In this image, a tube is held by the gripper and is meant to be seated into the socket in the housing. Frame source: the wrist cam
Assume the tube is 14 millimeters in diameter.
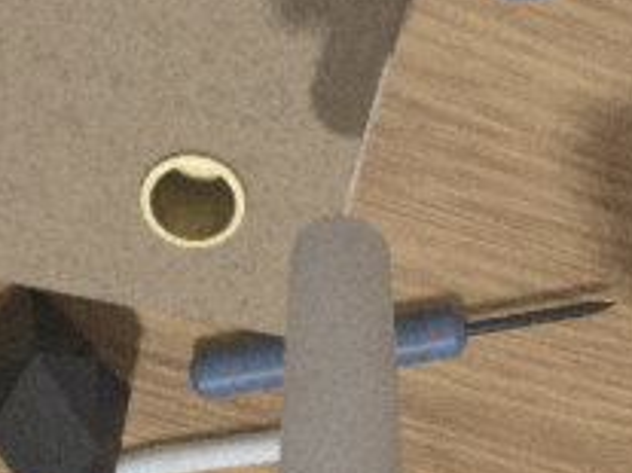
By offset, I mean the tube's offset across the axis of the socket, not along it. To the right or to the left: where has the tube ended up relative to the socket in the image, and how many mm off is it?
To the right, 22.7 mm
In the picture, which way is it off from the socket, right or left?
right
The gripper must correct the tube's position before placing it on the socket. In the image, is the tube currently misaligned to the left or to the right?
To the right
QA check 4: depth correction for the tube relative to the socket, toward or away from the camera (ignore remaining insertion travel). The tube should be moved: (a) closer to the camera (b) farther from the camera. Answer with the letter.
b
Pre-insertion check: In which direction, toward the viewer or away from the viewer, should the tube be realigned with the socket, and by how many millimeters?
Away from the viewer, 12.2 mm
